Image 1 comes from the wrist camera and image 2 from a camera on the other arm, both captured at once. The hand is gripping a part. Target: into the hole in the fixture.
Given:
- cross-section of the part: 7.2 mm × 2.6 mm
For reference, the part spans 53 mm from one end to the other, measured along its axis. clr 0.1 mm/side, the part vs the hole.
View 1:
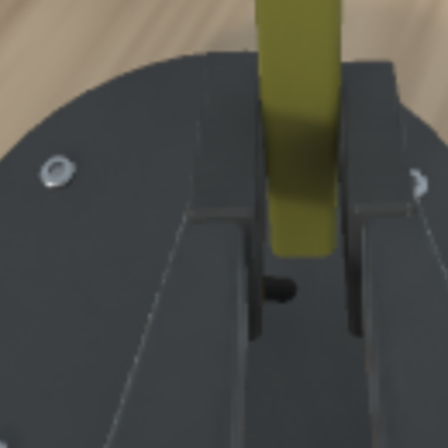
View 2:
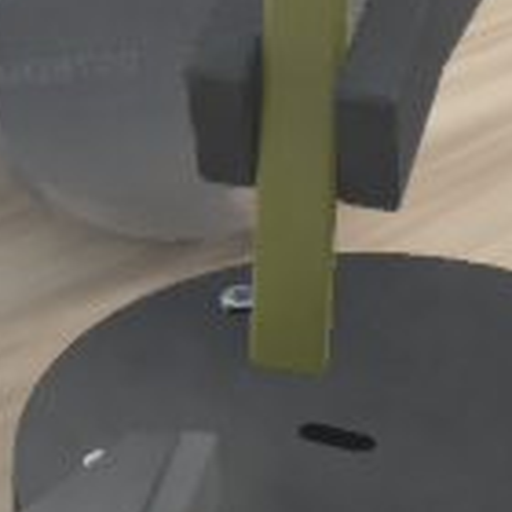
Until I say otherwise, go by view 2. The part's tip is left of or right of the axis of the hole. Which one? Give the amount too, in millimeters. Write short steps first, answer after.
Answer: Leading end at (288, 364), hole at (336, 437)
Gap along the axis ≈ 7.8 mm
Pushed straight in, it lands at (284, 437)
Its miss has a component of 51.8 px left
Scale that way ≈ 10.87 px/mm
Offset = 51.8 / 10.87 = 4.8 mm
So: left, 4.8 mm

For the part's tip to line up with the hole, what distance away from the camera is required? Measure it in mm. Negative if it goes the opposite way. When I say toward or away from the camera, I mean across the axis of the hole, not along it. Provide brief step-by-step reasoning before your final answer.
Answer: View 2: leading end at (288, 364), hole at (336, 437)
View 1: leading end at (303, 246), hole at (265, 288)
Let g be the gap along the axis, d the offset away from view 2's camera, and s the offset to the right in view 2
s ≈ -4.8 mm
In view 2 it looks 6.2 mm out along the axis: 0.82 g + 0.57 d + 0.01 s = 6.2
In view 1 it looks 3.8 mm out along the axis: 0.37 g - 0.92 d - 0.14 s = 3.8
Solving: g = 7.8 mm, d = -0.3 mm
So: 0.3

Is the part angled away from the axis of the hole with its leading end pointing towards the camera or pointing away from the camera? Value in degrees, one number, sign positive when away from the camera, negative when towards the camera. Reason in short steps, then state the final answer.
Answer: If it were straight, the part would be seen about 58° from end-on
It's seen about 58° from end-on
Its top leans 58 - 58 = 0°
So: 0
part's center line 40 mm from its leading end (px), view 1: (299, 42)
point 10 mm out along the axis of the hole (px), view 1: (262, 251)
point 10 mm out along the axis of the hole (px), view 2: (342, 344)
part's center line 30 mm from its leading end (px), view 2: (303, 58)
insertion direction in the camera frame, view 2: [-0.07, 0.93, 0.37]
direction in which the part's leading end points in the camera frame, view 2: [-0.07, 0.93, 0.37]
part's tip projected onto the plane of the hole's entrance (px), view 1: (304, 275)
